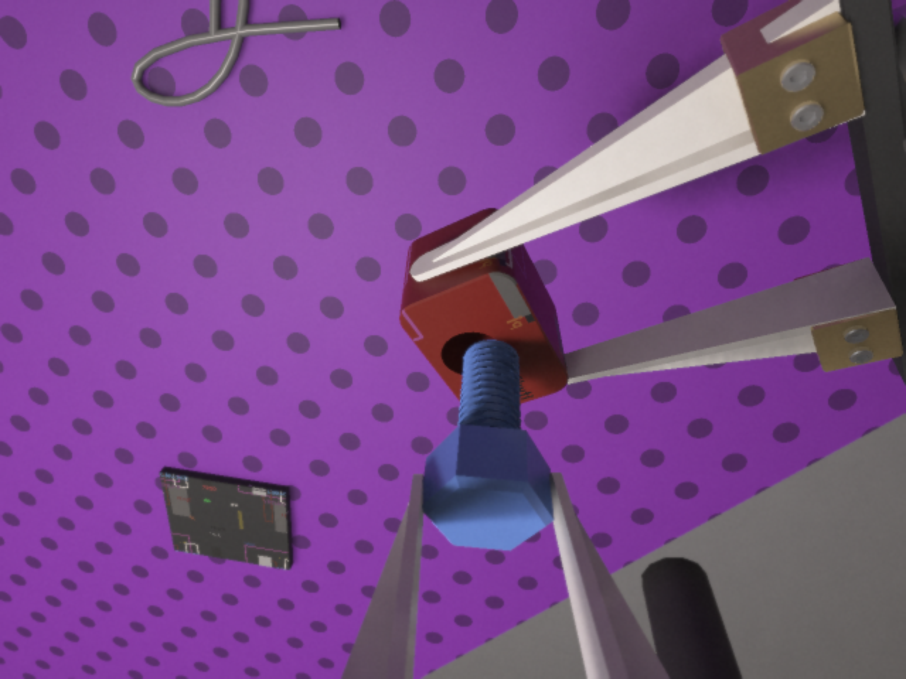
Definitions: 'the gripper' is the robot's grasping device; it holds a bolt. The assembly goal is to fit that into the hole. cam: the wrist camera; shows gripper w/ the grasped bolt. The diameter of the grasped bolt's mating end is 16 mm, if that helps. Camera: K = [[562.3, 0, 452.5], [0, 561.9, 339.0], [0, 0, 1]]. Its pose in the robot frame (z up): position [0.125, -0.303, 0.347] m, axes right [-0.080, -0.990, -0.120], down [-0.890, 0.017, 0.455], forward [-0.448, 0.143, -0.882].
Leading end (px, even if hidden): (491, 359)
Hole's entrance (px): (471, 354)
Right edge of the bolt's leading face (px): (517, 359)
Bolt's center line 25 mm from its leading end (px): (489, 427)
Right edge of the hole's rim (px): (502, 353)
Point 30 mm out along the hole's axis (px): (473, 442)
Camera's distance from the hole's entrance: 15.8 cm
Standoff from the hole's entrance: 0.7 mm
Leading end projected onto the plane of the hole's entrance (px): (491, 357)
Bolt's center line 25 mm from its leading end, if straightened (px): (494, 431)

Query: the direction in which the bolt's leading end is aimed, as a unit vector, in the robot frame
[0.22, 0.03, -0.98]

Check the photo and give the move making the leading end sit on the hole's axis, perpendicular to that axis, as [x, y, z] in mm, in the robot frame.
[1.5, 5.3, 0.9]

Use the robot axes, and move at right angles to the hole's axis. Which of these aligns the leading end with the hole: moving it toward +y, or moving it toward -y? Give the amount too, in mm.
5.3 mm +y

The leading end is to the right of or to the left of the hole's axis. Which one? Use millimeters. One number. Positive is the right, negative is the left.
5.4

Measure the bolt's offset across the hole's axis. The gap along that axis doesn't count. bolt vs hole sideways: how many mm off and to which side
5.4 mm, right

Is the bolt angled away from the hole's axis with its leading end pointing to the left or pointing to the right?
Right

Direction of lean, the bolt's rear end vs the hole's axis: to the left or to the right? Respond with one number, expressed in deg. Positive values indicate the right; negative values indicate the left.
-3

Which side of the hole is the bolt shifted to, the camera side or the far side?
The far side, 1.4 mm.

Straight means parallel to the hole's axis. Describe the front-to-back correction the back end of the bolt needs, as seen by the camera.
Leaning away from the camera

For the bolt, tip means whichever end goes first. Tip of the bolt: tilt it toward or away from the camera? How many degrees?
Toward, 4°
